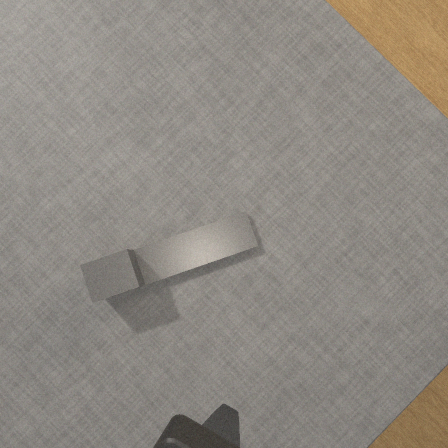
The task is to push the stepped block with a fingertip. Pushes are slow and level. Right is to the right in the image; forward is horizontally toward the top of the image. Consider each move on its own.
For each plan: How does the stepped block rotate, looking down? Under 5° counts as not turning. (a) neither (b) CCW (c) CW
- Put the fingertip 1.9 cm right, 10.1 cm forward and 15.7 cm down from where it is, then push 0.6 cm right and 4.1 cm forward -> b
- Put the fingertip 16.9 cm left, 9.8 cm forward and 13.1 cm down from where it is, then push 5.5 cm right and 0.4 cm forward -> a
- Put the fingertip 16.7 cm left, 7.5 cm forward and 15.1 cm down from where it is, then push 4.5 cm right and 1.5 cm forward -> a
